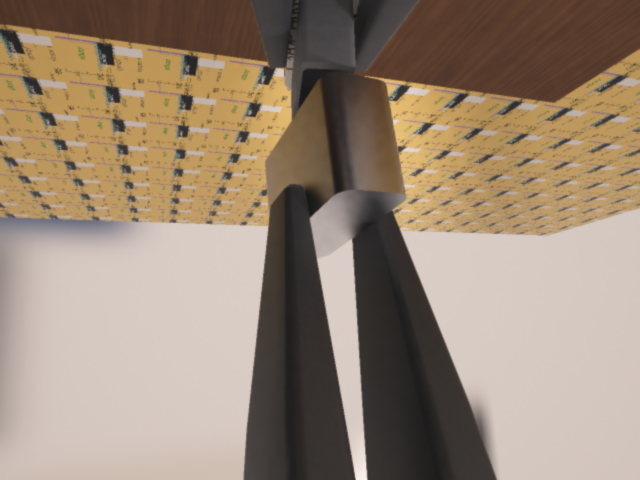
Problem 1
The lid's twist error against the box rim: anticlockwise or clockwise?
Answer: The twist error is clockwise.
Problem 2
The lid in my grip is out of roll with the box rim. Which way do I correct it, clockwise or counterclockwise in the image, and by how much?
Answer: Counterclockwise, by 18°.
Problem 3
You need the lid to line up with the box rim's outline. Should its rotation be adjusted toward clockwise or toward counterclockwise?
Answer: It should be adjusted toward counterclockwise.
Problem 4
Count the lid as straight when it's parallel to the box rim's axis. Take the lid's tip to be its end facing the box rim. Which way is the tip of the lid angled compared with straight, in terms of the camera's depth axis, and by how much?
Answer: Away from the camera, 5°
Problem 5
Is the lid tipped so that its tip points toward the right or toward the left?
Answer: Its tip points toward the left.
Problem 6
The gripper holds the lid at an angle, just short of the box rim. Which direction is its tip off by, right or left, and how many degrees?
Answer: Left, 5 degrees
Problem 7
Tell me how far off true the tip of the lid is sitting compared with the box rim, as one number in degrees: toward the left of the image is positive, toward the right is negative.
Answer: 5°
